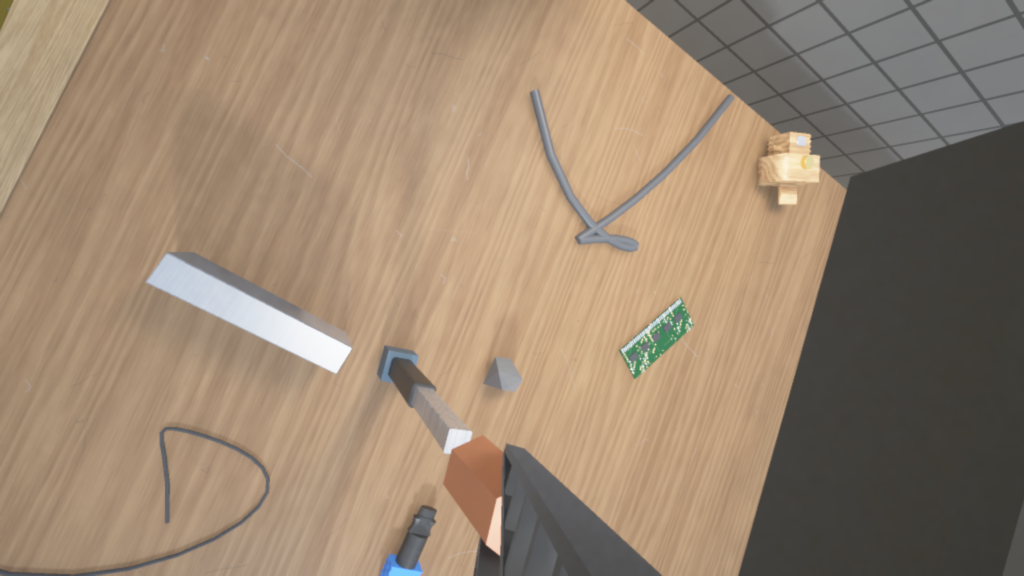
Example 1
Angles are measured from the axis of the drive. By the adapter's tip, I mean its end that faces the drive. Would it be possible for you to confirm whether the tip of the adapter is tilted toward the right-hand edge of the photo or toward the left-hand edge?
It is tilted toward the left-hand edge.

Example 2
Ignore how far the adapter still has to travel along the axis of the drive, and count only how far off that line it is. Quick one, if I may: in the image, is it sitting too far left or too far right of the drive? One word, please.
left

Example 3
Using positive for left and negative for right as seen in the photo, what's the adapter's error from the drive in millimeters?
+1.6 mm

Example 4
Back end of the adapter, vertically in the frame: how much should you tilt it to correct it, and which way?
2°, down
